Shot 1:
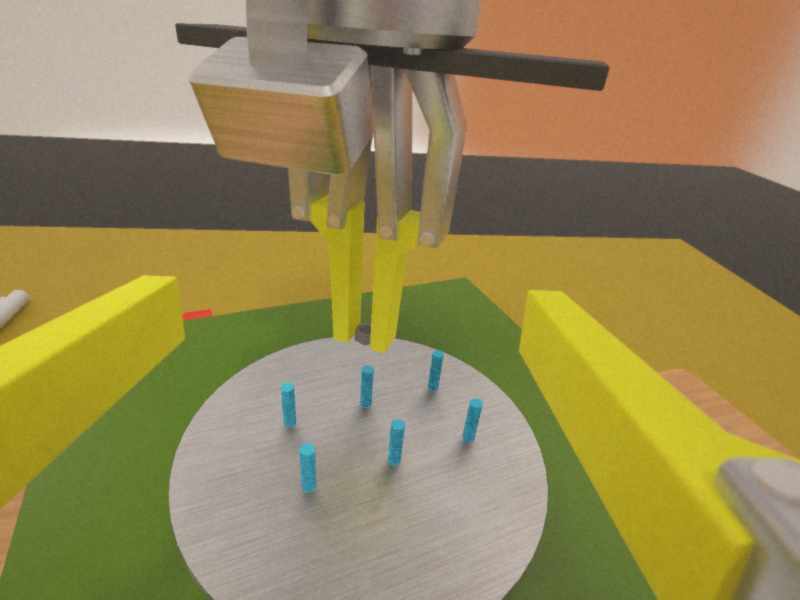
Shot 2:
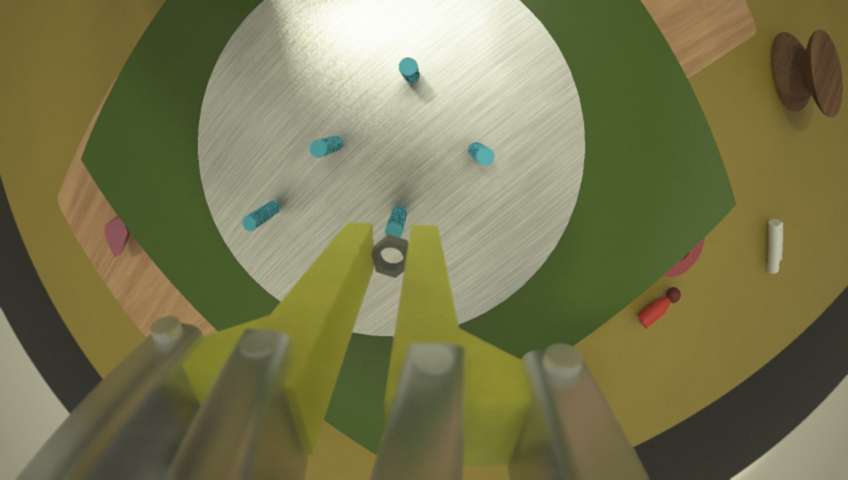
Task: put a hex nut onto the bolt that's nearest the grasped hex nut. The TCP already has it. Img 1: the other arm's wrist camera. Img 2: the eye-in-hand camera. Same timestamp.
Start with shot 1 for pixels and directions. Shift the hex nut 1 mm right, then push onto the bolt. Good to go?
Yes. It's already straight, so go ahead.
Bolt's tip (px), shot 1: [367, 368]
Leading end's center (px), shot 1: [366, 338]
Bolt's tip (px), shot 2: [393, 231]
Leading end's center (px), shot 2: [392, 252]
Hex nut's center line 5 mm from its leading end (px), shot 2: [390, 259]
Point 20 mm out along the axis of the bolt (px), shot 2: [386, 255]
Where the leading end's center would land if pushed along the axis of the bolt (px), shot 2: [398, 231]
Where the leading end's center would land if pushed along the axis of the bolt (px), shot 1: [364, 368]

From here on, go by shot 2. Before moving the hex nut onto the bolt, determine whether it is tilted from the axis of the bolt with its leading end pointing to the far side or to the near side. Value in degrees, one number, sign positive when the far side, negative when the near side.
0
